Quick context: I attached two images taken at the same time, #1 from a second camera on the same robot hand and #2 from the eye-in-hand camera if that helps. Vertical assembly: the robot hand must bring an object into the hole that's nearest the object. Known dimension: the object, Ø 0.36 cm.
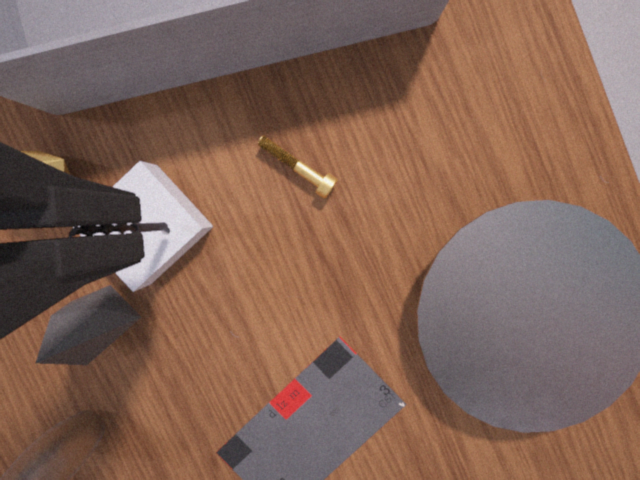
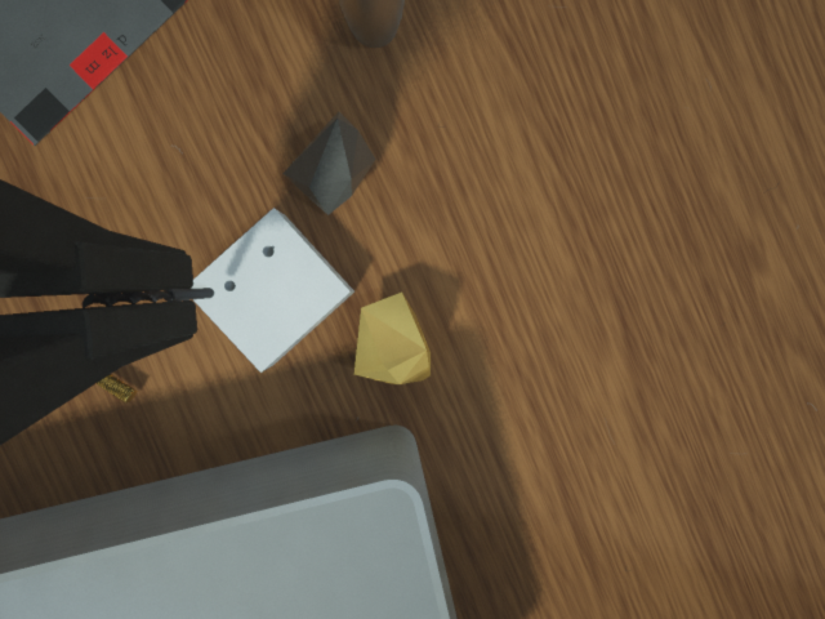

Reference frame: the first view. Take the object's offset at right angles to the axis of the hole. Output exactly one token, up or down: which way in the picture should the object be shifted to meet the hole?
down

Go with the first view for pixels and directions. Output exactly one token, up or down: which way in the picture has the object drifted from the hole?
up

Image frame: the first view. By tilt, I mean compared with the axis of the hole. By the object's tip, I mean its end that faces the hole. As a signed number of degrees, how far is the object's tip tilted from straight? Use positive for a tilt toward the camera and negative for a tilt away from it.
-1.7°

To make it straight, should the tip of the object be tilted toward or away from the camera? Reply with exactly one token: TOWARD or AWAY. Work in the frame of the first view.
TOWARD

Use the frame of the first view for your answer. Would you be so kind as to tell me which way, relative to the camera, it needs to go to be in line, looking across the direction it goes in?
Away from the camera

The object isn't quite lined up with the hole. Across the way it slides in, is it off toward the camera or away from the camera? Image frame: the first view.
toward
